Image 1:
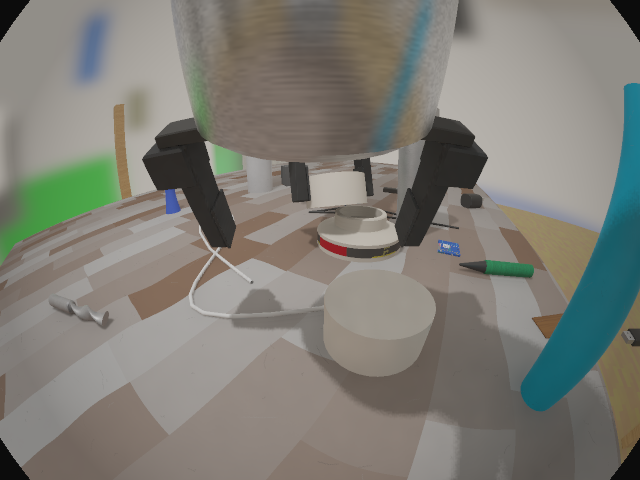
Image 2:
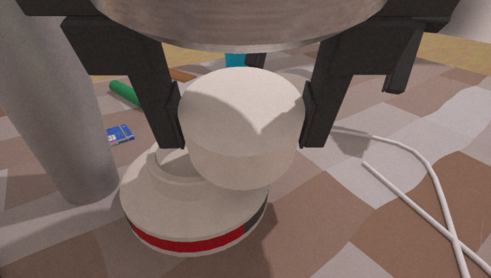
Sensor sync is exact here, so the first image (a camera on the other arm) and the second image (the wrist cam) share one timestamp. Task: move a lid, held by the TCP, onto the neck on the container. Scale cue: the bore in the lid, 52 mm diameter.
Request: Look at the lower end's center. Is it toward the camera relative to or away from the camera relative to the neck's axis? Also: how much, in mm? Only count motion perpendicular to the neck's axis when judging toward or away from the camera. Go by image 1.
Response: Toward, 12.0 mm
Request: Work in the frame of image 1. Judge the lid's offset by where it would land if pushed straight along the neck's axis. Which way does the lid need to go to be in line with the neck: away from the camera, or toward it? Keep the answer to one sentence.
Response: It needs to go away from the camera.
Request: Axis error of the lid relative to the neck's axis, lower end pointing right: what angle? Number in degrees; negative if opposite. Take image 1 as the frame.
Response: 8
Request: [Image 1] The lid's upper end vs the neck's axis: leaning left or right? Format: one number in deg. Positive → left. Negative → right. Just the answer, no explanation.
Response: 8
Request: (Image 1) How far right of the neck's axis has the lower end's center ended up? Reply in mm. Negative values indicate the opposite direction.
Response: -22.8
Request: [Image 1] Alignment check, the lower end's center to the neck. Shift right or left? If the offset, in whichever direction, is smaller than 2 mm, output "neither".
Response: Right
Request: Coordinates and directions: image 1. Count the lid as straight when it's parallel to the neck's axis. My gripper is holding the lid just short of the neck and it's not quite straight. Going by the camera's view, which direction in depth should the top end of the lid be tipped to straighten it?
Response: Toward the camera
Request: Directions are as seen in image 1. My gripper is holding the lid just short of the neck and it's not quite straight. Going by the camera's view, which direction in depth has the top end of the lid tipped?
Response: Away from the camera
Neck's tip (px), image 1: (361, 211)
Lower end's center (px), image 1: (337, 205)
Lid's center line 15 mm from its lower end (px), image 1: (335, 189)
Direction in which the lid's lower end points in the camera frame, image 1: [0.10, 0.98, 0.14]
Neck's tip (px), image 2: (194, 150)
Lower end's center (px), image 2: (242, 142)
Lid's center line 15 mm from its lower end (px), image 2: (241, 123)
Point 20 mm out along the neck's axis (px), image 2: (191, 119)
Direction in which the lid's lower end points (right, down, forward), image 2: [-0.01, 0.62, 0.78]
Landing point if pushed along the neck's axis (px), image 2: (241, 154)
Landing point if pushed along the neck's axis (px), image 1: (336, 213)
